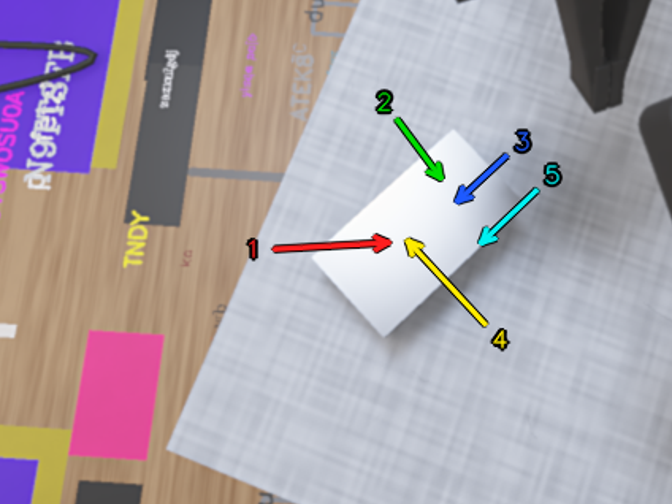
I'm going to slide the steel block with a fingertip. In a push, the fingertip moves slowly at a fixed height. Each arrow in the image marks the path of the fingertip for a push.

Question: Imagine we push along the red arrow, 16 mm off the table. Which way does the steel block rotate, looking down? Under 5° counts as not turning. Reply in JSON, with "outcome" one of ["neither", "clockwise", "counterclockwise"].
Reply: {"outcome": "counterclockwise"}
